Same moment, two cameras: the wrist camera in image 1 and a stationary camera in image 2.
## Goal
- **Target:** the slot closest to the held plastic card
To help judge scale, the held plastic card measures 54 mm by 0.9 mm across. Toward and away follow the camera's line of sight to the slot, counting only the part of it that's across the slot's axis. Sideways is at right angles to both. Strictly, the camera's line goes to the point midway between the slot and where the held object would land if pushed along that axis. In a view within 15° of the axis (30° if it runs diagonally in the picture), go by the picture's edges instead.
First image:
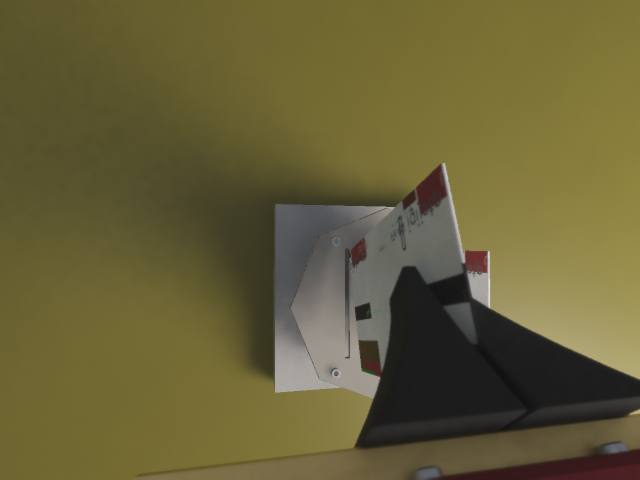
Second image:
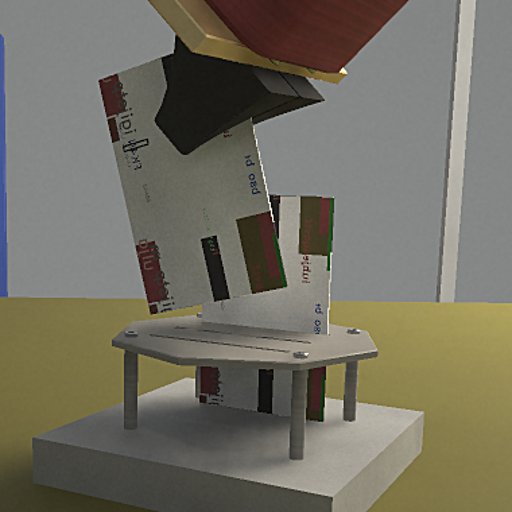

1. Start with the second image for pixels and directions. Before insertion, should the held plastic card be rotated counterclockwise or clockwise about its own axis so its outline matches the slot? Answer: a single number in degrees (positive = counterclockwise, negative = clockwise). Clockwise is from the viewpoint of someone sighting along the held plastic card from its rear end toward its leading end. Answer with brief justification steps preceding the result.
Across its leading end, its midline runs from (154, 313) to (283, 287)
Matched to the slot, that would run from (155, 313) to (282, 288)
So it's rolled about 2° counterclockwise
So: -2

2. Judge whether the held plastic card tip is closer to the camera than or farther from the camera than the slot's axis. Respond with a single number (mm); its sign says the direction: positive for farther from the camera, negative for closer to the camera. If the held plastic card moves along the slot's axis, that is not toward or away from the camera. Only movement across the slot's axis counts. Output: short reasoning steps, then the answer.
The second image: leading end at (216, 301), slot at (215, 343)
The first image: leading end at (355, 308), slot at (347, 303)
Let g be the gap along the axis, d the offset away from the second image's camera, and s the offset to the right in the second image
s ≈ -0.2 mm
In the second image it looks 14.5 mm out along the axis: 0.98 g + 0.19 d = 14.5
In the first image it looks 0.2 mm across the axis (down is positive): -0.85 d + 0.52 s = 0.2
Solving: g = 14.9 mm, d = -0.4 mm
So: -0.4

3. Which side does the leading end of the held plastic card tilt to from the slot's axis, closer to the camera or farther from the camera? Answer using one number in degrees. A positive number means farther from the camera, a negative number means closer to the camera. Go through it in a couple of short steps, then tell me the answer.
If it were straight, the held plastic card would be seen about 82° from end-on
It's seen about 88° from end-on
Its rear end leans 88 - 82 = 6° farther from the camera, so its leading end points closer to the camera
So: -6

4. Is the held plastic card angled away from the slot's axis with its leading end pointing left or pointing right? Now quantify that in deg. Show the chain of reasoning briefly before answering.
Leading end at (216, 301)
50 mm back along its center line: (185, 160)
If it were straight, that would be at (220, 155)
The difference has a component of 34.9 px left
At about 2.92 px/mm, that's 34.9 / 2.92 = 12.0 mm
Its rear end leans asin(12.0 / 50) = 14° that way, so its leading end points right
So: 14° right

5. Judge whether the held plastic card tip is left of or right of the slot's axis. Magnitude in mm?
0.2 mm left

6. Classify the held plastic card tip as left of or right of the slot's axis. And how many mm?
0.2 mm left
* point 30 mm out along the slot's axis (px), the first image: (367, 315)
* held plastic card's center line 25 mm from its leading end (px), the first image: (373, 303)
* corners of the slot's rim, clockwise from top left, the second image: (146, 335), (150, 334), (290, 351), (287, 352)
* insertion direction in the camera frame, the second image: [-0.03, 0.99, 0.16]
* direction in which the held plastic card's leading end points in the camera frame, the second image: [0.21, 0.98, 0.06]
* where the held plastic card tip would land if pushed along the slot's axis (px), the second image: (215, 343)
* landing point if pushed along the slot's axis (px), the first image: (346, 303)

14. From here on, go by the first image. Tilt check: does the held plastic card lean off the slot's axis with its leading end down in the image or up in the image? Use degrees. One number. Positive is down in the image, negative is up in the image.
12

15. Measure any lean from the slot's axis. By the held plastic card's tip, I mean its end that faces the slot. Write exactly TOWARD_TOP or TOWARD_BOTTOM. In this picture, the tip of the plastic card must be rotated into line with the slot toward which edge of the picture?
TOWARD_TOP
